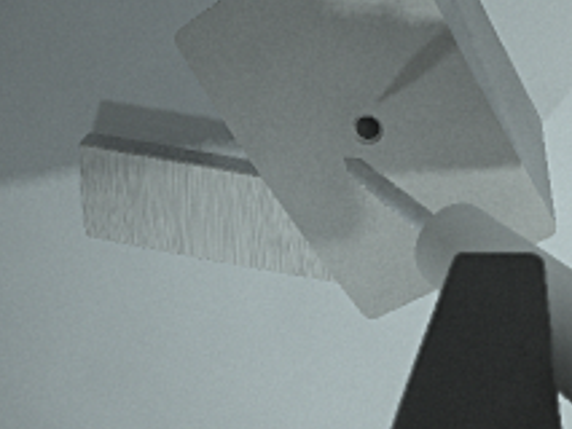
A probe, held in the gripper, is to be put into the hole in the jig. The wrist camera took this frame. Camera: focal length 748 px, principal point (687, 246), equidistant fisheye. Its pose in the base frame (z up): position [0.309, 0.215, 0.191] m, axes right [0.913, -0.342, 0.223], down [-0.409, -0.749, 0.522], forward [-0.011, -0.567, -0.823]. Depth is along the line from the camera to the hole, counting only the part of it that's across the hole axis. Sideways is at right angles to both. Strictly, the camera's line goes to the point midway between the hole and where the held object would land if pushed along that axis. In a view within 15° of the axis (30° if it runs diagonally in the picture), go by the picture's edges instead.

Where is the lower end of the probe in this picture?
(344, 158)
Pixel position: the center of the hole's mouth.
(367, 129)
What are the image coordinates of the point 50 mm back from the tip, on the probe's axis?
(485, 268)
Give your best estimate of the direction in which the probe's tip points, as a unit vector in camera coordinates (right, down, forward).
[-0.71, -0.38, 0.59]
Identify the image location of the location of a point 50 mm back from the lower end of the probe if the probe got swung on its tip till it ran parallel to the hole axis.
(282, 324)
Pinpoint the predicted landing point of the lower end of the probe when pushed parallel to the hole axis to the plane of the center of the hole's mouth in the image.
(350, 144)
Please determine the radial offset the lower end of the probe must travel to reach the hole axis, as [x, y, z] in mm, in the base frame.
[4.4, 1.0, 0.0]
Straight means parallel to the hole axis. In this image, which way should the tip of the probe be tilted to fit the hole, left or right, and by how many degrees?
Right, 27.5 degrees
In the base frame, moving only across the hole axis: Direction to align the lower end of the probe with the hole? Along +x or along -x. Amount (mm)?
+x, 4.4 mm
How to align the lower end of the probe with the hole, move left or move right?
right
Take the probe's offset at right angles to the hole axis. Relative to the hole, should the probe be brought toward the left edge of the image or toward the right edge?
It should be brought toward the right edge.
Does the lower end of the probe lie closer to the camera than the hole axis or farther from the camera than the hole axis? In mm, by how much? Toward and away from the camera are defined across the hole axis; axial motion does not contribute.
farther, 4.2 mm
